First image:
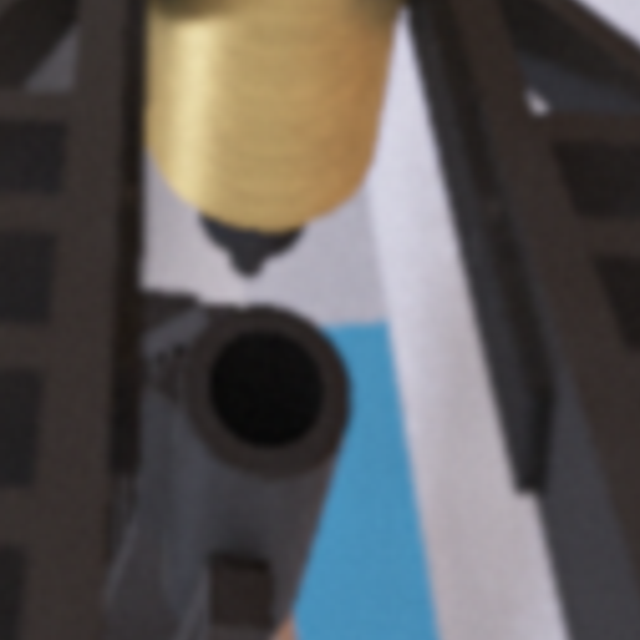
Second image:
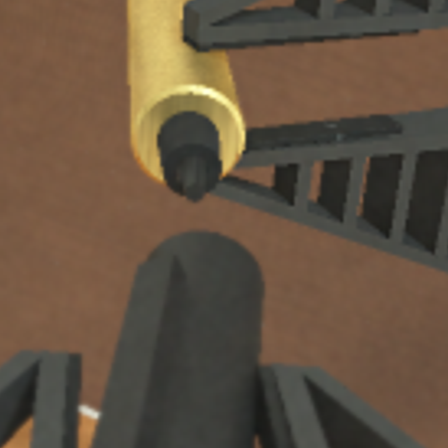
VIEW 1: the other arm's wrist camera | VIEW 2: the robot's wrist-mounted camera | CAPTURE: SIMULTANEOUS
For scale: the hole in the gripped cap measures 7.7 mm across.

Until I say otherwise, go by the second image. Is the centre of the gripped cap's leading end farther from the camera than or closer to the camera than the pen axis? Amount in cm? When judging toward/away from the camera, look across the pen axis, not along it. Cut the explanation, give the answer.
farther, 0.20 cm
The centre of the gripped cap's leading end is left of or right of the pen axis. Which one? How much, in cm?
left, 0.05 cm
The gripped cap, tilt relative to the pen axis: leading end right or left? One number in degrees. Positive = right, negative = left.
+8
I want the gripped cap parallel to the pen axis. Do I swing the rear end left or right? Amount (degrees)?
right, 8°
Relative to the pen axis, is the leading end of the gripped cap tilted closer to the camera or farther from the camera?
farther
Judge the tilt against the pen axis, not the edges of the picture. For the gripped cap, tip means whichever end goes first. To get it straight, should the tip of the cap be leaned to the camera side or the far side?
Lean it 2° to the camera side.
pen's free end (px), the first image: (247, 262)
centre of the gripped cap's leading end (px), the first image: (266, 388)
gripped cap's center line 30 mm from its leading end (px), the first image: (239, 526)
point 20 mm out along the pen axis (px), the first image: (230, 422)
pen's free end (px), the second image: (195, 192)
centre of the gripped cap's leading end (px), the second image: (202, 284)
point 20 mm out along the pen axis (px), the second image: (208, 290)
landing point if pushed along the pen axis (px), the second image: (192, 210)
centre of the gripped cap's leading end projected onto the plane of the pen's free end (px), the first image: (281, 263)
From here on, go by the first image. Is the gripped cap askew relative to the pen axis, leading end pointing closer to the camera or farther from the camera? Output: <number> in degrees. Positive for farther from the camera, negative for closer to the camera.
-8
